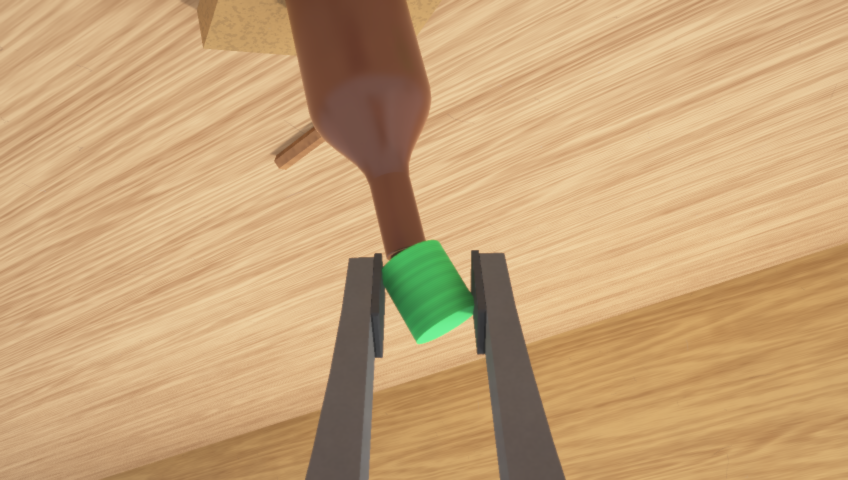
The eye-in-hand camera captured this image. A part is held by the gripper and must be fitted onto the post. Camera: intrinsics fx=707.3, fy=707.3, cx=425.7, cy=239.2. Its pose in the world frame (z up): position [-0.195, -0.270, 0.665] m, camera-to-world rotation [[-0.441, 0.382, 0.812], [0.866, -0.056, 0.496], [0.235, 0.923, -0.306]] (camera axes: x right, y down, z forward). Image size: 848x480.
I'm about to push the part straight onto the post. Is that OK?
Not yet. Tilt the part's tail end 16 degrees left, pivoting on its leading end. Shift the part 9 mm away from the camera. Then push it straight on.
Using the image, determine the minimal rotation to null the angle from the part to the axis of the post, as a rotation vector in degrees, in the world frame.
[14, 9, 0]
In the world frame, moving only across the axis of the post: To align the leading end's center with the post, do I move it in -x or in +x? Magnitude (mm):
+x, 8 mm
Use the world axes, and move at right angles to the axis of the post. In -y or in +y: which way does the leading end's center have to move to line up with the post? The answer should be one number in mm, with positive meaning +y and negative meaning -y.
+4
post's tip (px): x=407, y=254
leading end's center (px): x=408, y=259
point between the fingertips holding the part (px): x=427, y=272
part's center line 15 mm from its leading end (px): x=442, y=315
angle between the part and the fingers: 42 degrees
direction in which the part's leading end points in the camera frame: [-0.50, -0.81, 0.30]
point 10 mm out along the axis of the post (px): x=417, y=293
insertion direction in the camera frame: [-0.23, -0.92, 0.31]
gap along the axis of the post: 4 mm
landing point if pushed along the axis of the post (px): x=404, y=242
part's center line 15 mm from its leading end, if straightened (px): x=424, y=323
